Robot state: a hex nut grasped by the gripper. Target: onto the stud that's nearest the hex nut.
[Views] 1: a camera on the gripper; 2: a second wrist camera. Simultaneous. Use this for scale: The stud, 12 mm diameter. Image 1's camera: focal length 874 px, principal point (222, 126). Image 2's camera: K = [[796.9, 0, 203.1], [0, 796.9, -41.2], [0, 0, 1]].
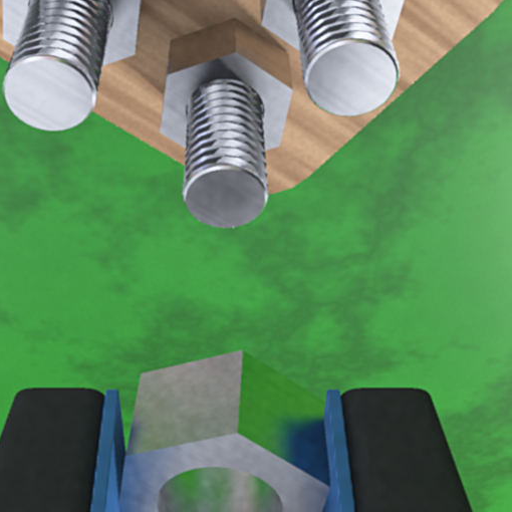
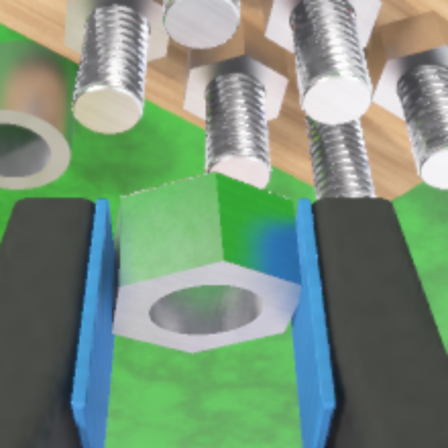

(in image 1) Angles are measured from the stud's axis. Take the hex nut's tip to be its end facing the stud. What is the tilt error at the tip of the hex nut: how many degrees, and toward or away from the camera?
6° away from the camera
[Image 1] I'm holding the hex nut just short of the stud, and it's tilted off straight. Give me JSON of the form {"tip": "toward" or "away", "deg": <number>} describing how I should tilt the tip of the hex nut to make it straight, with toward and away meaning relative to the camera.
{"tip": "toward", "deg": 6}
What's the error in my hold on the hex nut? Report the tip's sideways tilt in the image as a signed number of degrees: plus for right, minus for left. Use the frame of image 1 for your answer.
4°
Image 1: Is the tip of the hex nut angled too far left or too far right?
Too far right
